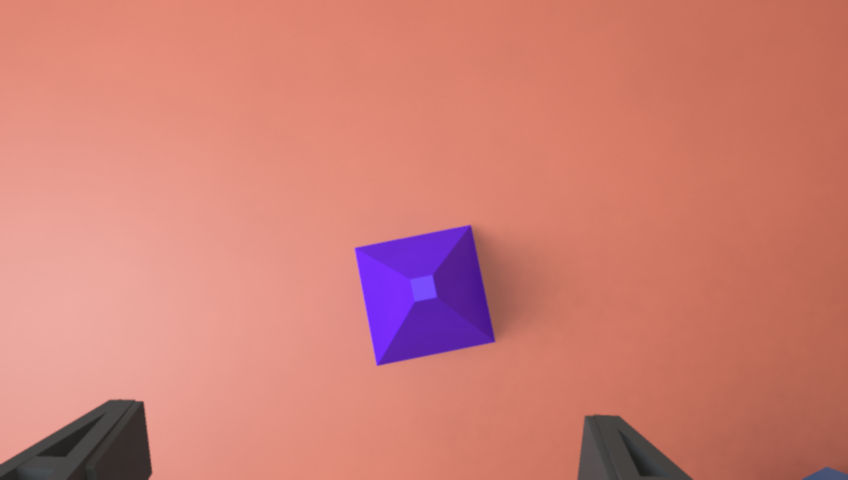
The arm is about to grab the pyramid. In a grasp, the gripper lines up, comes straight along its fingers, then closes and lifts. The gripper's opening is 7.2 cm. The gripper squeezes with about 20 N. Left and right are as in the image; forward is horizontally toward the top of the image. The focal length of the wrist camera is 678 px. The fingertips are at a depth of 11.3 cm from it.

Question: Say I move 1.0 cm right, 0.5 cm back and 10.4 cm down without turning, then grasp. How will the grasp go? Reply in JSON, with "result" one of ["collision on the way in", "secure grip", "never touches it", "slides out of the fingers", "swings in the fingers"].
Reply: {"result": "never touches it"}

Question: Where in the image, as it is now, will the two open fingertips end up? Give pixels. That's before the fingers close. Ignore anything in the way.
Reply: (312, 395) and (538, 402)

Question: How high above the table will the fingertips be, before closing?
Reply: 0.7 cm

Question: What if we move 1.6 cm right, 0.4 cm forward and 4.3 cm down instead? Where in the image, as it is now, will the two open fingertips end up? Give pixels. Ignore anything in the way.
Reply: (294, 384) and (607, 394)

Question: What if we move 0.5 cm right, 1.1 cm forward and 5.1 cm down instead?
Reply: (257, 355) and (553, 364)

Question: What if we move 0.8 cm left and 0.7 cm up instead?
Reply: (79, 445) and (539, 460)
